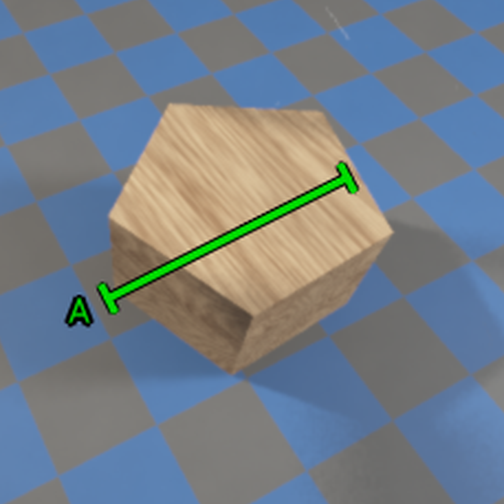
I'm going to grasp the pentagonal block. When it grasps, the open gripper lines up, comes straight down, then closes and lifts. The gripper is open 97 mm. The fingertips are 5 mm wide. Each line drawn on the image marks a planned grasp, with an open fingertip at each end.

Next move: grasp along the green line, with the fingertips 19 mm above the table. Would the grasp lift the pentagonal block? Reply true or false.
true
